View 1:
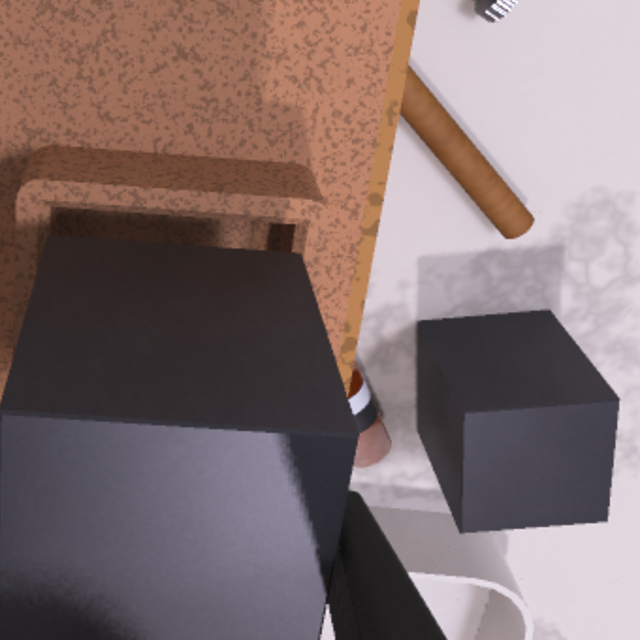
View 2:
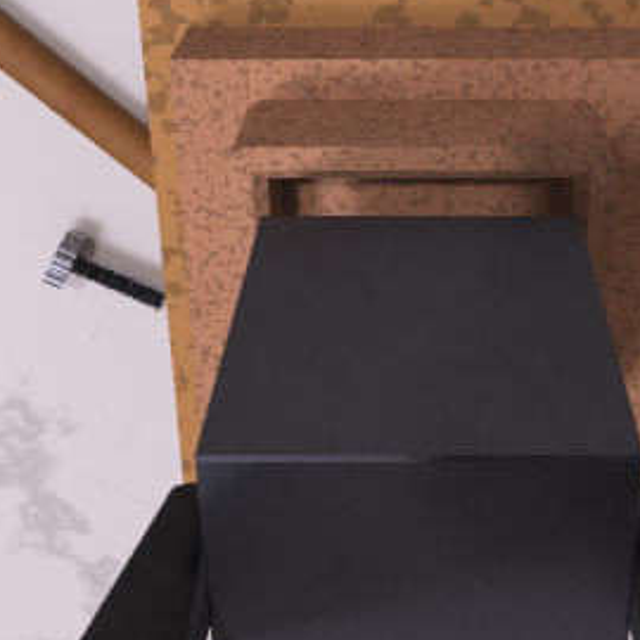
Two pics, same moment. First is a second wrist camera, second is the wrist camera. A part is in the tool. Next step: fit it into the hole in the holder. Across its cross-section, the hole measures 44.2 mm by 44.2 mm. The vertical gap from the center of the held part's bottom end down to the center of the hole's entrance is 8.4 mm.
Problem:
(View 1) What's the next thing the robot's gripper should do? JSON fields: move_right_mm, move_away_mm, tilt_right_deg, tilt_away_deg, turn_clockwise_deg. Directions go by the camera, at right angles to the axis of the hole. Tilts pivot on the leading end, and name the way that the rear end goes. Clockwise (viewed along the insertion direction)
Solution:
{"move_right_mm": -0.2, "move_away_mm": 0.0, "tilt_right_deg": 0, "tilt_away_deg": 0, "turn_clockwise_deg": 0}
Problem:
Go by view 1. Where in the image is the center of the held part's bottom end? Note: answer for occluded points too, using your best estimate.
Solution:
x=164, y=352
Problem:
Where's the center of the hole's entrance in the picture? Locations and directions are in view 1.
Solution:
x=163, y=327
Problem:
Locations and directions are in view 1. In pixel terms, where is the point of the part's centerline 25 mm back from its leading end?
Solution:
x=165, y=439
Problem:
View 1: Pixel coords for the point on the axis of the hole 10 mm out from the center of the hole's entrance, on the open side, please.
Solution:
x=163, y=357
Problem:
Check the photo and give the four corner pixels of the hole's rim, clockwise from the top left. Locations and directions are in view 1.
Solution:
x=49, y=210, x=296, y=228, x=266, y=433, x=41, y=418
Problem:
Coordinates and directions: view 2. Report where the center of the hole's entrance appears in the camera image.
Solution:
x=421, y=317
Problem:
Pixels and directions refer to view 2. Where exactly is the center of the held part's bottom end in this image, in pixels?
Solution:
x=419, y=349
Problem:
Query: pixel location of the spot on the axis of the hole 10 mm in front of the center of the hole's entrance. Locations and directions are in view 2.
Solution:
x=421, y=355
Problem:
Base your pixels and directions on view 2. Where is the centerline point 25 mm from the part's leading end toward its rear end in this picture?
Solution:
x=419, y=465
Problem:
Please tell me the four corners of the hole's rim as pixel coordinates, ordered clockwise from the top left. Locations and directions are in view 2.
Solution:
x=266, y=183, x=576, y=183, x=562, y=438, x=280, y=438
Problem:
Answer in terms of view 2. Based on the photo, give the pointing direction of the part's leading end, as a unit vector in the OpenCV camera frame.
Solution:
[0.00, -0.38, 0.93]
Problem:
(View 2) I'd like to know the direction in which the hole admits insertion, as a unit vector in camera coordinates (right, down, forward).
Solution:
[0.00, -0.37, 0.93]
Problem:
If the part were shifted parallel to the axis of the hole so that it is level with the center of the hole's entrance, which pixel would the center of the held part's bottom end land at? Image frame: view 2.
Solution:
x=419, y=317
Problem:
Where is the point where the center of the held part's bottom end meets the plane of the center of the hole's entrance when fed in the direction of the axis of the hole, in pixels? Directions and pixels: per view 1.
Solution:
x=164, y=327
